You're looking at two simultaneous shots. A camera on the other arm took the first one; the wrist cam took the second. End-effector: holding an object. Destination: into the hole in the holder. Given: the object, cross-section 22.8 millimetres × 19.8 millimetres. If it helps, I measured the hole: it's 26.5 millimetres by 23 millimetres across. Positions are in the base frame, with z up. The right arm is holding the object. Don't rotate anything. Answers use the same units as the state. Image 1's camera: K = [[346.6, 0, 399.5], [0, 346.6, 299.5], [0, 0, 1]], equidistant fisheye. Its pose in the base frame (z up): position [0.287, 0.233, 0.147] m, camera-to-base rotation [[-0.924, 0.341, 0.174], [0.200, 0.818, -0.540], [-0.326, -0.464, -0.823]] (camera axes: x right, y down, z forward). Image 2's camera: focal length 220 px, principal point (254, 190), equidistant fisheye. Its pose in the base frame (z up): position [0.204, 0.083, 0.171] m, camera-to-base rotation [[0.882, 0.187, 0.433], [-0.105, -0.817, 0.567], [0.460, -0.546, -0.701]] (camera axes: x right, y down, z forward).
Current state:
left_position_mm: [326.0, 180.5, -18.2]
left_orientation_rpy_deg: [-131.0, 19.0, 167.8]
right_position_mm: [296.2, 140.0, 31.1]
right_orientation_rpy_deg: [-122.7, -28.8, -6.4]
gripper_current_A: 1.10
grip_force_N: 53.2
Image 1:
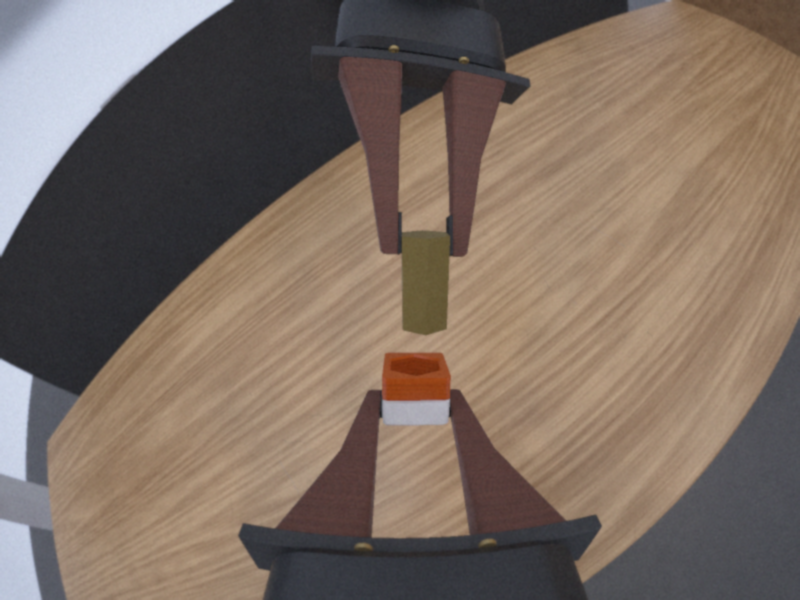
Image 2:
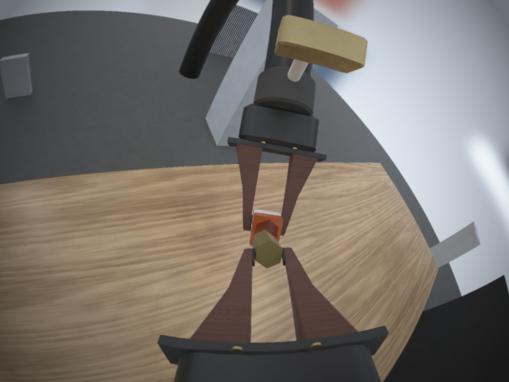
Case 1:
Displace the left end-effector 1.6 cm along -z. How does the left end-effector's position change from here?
[0.0, 0.0, -16.0]

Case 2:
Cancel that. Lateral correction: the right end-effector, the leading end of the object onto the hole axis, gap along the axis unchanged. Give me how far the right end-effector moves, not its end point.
[3.3, 1.0, 3.2]
